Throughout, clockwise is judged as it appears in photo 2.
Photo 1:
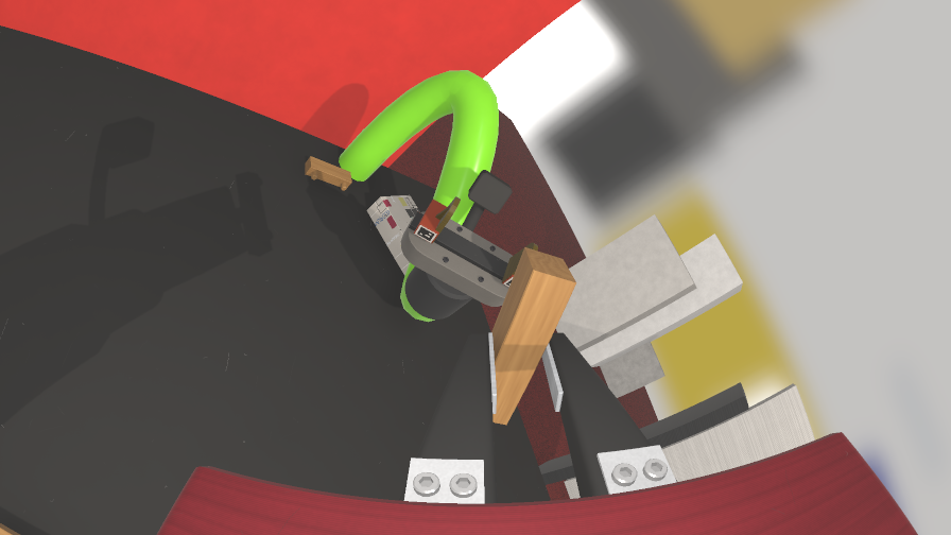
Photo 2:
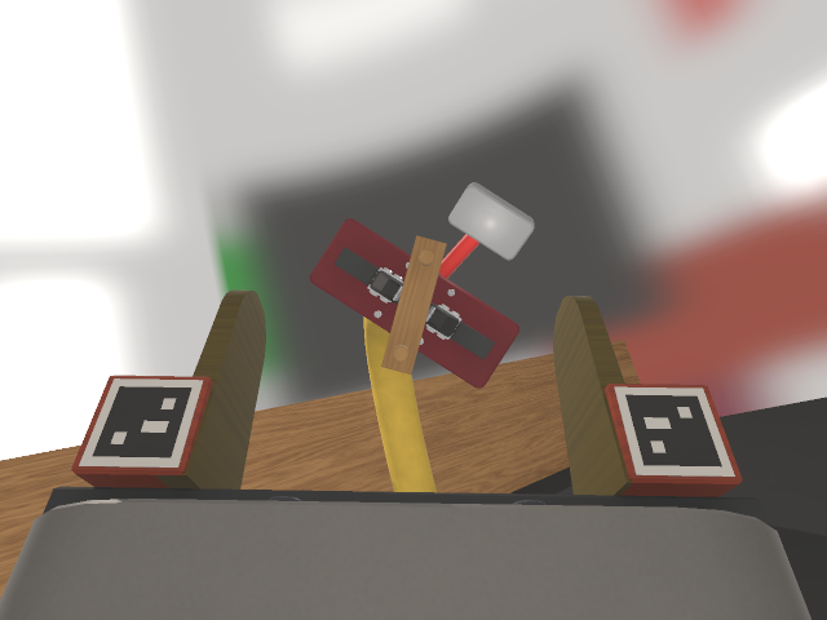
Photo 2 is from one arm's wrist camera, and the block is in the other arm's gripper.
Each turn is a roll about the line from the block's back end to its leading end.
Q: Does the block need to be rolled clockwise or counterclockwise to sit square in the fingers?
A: Clockwise
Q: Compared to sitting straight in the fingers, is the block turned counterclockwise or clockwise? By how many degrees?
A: Counterclockwise, 17°
